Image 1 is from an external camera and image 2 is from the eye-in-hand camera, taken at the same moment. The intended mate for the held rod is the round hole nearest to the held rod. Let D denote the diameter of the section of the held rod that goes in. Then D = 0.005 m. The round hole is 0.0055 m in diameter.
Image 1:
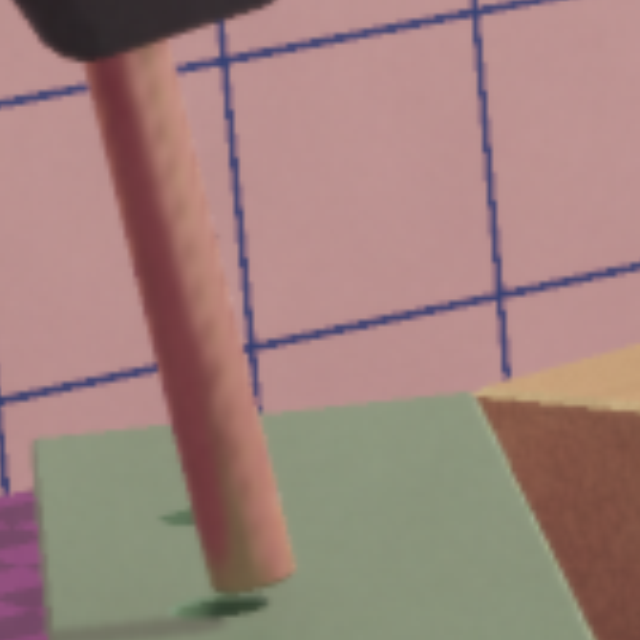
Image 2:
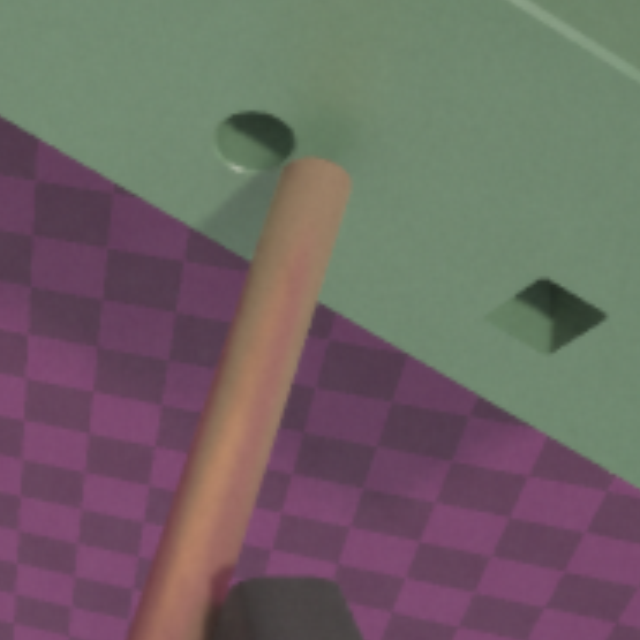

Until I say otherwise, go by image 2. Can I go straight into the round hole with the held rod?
No. Tilt the held rod's back end 4 degrees right and 7 degrees towards the camera, pivoting on its tip. Shift the held rod 4.8 mm left. Then guide it straight in.
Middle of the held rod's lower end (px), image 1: (254, 582)
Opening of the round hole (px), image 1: (219, 606)
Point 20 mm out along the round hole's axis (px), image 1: (186, 274)
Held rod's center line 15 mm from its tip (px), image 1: (194, 336)
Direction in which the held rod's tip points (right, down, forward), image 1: [0.27, 0.95, 0.18]
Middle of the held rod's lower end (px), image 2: (316, 178)
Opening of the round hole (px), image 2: (253, 143)
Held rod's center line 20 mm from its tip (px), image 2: (242, 409)
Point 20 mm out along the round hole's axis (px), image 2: (200, 350)
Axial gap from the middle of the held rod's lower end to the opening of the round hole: 2.2 mm
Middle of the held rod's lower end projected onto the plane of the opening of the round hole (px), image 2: (321, 157)
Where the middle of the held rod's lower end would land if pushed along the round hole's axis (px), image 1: (257, 618)
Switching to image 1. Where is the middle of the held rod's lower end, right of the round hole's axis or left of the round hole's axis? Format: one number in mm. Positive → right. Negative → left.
2.1
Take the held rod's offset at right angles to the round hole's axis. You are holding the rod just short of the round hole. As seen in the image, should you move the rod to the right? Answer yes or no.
No
